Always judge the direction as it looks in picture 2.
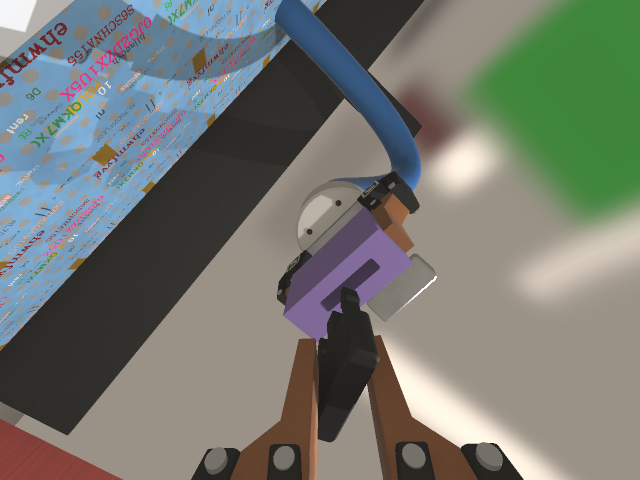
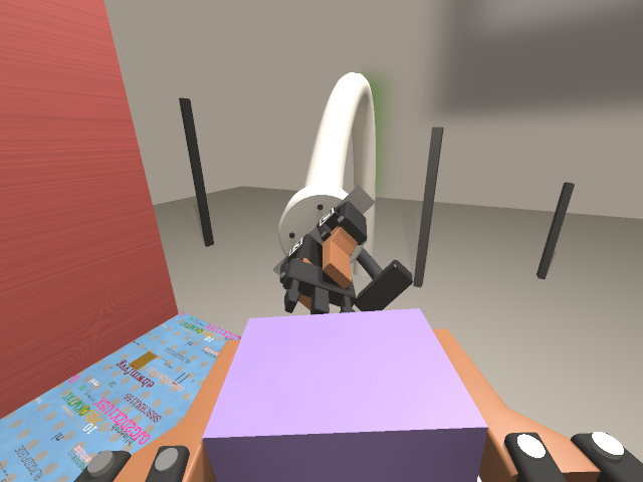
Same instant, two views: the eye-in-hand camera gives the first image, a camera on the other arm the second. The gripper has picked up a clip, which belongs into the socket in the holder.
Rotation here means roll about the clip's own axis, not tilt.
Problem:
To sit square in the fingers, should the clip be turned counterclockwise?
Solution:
no
